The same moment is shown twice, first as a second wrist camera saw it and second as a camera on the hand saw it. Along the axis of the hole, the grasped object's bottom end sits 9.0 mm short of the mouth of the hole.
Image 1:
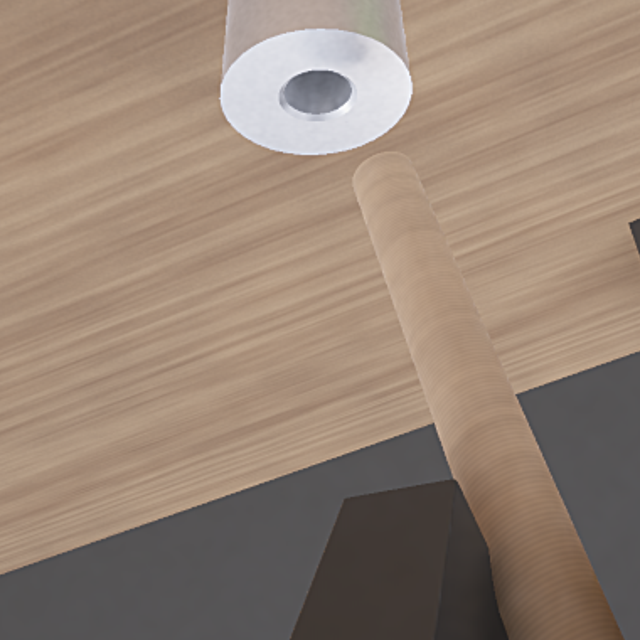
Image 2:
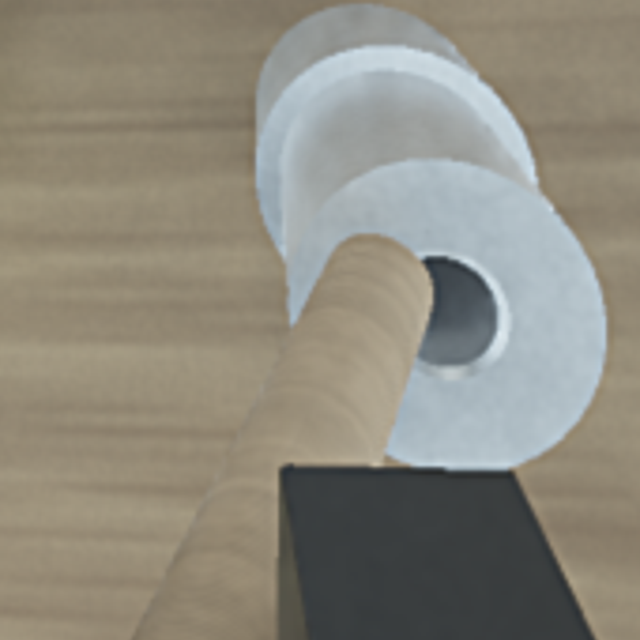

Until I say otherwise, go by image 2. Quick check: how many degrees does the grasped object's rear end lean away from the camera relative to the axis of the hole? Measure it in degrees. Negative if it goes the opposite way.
+2

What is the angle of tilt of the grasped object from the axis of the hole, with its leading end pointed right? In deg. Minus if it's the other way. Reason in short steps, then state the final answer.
Leading end at (378, 285)
30 mm back along its center line: (251, 589)
If it were straight, that would be at (446, 542)
The difference has a component of 203.8 px left
At about 25.97 px/mm, that's 203.8 / 25.97 = 7.8 mm
Its rear end leans asin(7.8 / 30) = 15° that way, so its leading end points right
Final answer: +15

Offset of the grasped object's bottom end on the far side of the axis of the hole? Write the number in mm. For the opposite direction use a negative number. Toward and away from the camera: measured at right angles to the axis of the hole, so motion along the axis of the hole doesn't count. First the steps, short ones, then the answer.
Image 2: leading end at (378, 285), hole at (443, 314)
Image 1: leading end at (383, 176), hole at (318, 96)
Let g be the gap along the axis, d the offset away from image 2's camera, and s the offset to the right in image 2
s ≈ -3.2 mm
In image 2 it looks -2.3 mm out along the axis: 0.32 g + 0.95 d + 0.04 s = -2.3
In image 1 it looks 8.0 mm out along the axis: 0.75 g - 0.5 d + 0.44 s = 8.0
Solving: g = 9.0 mm, d = -5.3 mm
Final answer: -5.3

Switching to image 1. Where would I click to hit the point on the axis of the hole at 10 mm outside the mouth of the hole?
(320, 177)

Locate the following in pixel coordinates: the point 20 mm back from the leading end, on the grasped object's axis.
(450, 346)

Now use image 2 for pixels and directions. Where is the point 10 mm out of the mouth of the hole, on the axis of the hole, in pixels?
(466, 374)

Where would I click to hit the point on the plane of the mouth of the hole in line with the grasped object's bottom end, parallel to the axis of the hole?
(366, 240)

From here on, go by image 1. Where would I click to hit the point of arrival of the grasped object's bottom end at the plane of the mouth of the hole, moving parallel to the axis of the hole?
(376, 105)

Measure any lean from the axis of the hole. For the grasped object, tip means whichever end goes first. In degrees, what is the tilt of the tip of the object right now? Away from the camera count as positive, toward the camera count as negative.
+11°

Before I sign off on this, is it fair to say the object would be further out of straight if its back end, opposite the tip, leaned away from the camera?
No

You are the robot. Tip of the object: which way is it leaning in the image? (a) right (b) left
b
